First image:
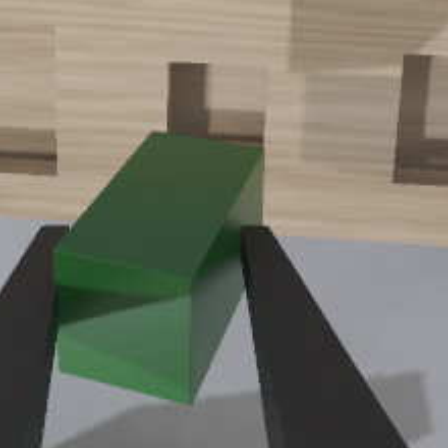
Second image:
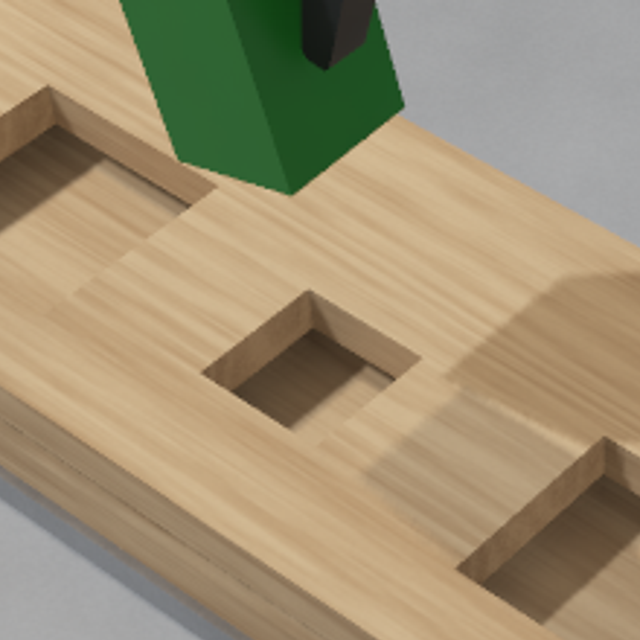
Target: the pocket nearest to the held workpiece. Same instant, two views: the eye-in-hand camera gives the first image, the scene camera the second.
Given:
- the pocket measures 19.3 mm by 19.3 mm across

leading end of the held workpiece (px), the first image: (207, 190)
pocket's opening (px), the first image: (216, 110)
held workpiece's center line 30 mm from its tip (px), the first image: (139, 299)
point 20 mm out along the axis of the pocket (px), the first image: (211, 155)
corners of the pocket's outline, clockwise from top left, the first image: (168, 61), (268, 66), (263, 157), (166, 152)
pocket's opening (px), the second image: (311, 365)
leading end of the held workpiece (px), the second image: (291, 136)
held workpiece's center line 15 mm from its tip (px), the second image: (252, 14)
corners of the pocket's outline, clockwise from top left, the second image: (199, 373), (308, 288), (423, 357), (315, 446)
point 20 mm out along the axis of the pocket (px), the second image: (297, 240)
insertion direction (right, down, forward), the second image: [0.01, 0.61, 0.79]
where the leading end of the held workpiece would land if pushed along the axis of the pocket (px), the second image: (316, 361)
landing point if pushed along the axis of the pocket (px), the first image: (216, 105)
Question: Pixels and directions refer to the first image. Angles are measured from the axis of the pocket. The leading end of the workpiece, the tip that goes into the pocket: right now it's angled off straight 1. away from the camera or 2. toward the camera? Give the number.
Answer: 2
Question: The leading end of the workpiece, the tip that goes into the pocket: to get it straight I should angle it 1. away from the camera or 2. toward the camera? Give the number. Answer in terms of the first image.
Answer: 1
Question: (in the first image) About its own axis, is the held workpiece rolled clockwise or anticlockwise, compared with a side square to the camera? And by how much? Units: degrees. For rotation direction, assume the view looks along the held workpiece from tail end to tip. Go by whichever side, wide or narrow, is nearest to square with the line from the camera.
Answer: anticlockwise, 27 degrees
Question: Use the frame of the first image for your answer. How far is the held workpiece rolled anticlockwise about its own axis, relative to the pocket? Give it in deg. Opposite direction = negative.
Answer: 1
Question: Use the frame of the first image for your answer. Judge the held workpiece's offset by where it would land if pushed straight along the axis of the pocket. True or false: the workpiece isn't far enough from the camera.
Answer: True
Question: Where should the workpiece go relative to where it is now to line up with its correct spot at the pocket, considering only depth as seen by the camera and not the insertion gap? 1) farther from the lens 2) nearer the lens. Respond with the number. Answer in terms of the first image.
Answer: 1
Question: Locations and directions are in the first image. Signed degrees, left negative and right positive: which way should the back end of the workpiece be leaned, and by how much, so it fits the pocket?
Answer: +14°
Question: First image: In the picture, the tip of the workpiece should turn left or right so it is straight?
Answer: left
